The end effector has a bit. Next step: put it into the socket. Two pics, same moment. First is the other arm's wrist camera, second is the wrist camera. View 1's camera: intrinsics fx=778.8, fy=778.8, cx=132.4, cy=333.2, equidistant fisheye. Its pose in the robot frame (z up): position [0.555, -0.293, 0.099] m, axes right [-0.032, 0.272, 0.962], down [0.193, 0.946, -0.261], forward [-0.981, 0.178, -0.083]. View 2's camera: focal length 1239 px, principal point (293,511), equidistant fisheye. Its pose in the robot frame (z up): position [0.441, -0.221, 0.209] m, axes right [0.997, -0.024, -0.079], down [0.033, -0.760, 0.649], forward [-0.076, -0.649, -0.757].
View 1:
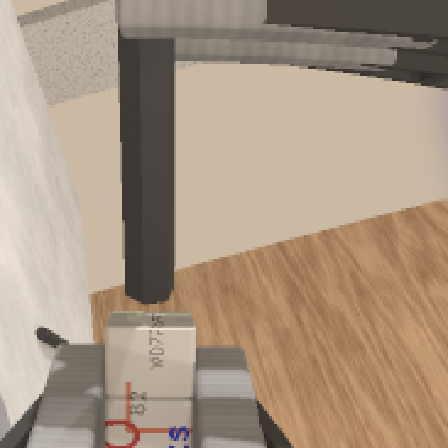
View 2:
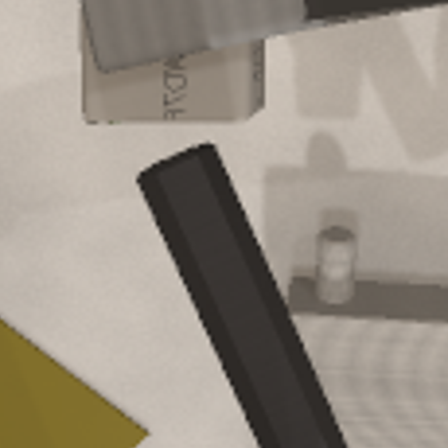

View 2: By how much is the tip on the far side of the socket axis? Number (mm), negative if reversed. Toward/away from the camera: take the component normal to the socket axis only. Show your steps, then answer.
View 2: tip at (173,157), socket at (177,115)
View 1: tip at (150,293), socket at (151,319)
Let g be the gap along the axis, d the offset away from view 2's camera, and s the offset to the right in view 2
s ≈ -0.6 mm
In view 2 it looks 4.4 mm out along the axis: 1.0 g - 0.1 d = 4.4
In view 1 it looks -0.3 mm across the axis (right is positive): -0.98 d - 0.18 s = -0.3
Solving: g = 4.4 mm, d = 0.4 mm
Answer: 0.4

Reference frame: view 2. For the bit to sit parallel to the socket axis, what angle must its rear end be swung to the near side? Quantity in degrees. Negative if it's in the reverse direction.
-3

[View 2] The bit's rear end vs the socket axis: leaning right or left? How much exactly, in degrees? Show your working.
Tip at (173,157)
30 mm back along its center line: (286,408)
If it were straight, that would be at (181,427)
The difference has a component of 104.9 px right
At about 9.07 px/mm, that's 104.9 / 9.07 = 11.6 mm
Its rear end leans asin(11.6 / 30) = 23° that way, so its tip points left
Answer: Right, 23 degrees

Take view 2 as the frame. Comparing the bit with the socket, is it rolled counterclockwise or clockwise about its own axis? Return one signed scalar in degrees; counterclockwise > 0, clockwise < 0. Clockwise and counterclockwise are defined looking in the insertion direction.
-13
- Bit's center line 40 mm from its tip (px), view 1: (146,72)
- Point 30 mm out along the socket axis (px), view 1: (153,149)
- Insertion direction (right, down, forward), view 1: [-0.01, 0.98, 0.19]
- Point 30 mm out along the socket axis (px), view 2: (184,390)
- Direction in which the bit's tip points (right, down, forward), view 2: [-0.39, -0.85, -0.37]
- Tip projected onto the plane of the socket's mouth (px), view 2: (172,115)
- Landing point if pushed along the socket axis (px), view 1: (149,318)

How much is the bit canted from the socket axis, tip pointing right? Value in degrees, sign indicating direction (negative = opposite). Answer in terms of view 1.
1

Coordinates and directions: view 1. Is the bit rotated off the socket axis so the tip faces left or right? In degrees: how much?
Right, 1 degree
